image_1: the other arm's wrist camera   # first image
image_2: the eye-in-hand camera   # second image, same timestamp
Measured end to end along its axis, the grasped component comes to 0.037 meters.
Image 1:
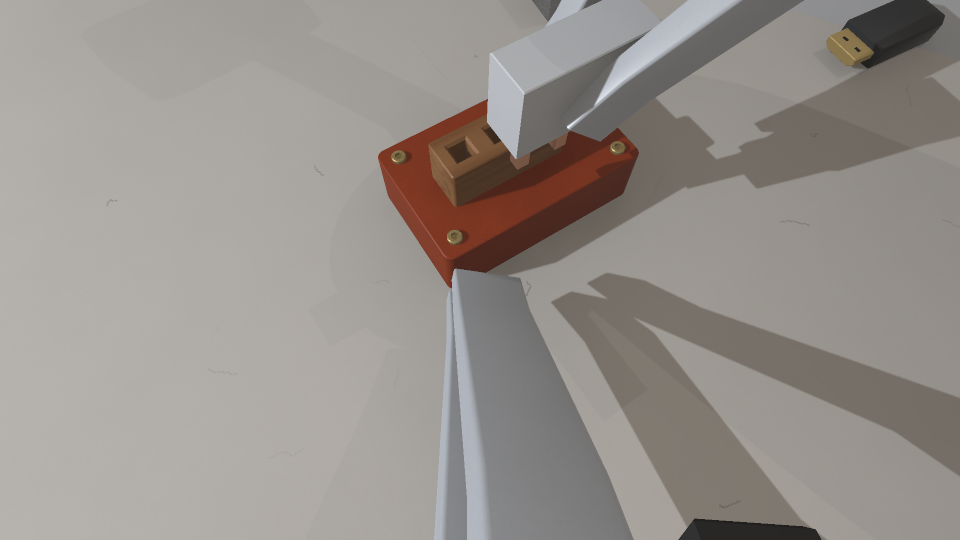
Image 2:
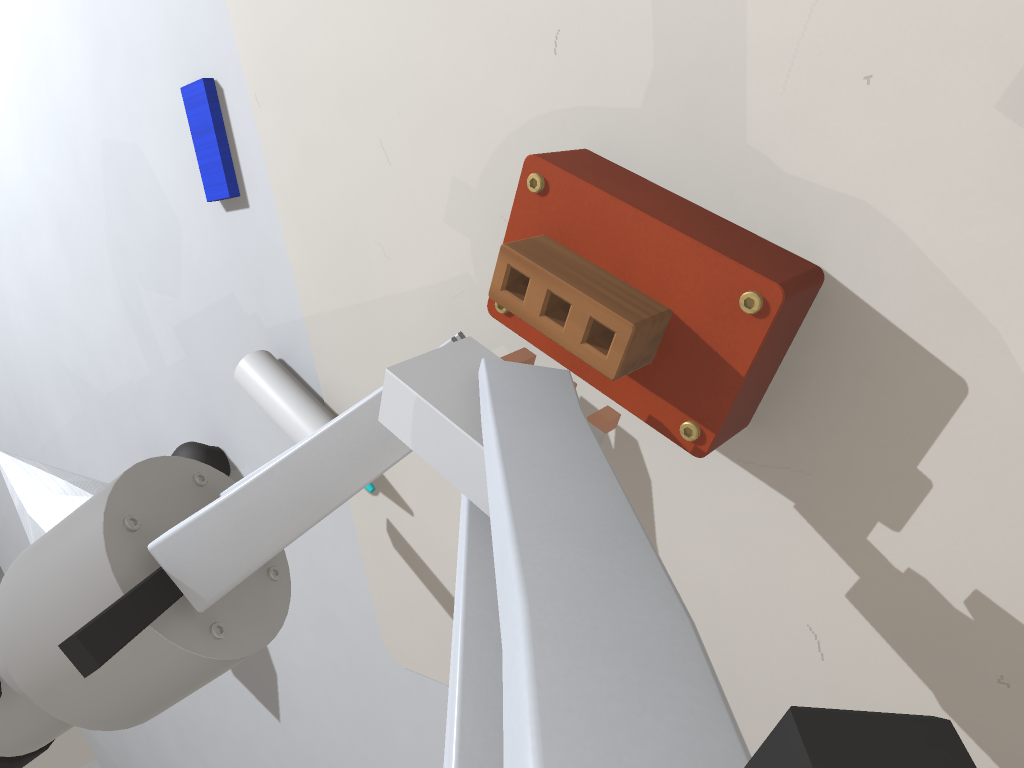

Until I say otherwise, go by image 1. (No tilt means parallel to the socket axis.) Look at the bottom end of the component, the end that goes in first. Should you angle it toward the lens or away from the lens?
toward

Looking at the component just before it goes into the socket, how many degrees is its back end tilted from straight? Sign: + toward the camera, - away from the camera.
+1.7°

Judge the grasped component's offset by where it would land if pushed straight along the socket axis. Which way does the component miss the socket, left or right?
right

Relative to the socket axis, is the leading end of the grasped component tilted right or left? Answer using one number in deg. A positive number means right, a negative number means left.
-1.4
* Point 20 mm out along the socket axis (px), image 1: (500, 78)
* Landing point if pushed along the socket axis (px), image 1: (555, 146)
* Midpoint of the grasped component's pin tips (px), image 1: (555, 142)
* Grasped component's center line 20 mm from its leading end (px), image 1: (567, 92)
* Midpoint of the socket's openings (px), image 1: (498, 130)
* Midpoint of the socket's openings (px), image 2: (555, 310)
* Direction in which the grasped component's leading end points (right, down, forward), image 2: [0.67, -0.31, 0.68]
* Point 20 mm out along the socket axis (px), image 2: (492, 332)
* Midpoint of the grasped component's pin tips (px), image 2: (569, 386)
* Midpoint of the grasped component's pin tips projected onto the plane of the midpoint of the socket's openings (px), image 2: (573, 383)

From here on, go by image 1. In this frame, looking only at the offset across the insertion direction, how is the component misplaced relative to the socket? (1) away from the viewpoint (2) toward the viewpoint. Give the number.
2
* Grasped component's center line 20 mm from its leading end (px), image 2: (506, 417)
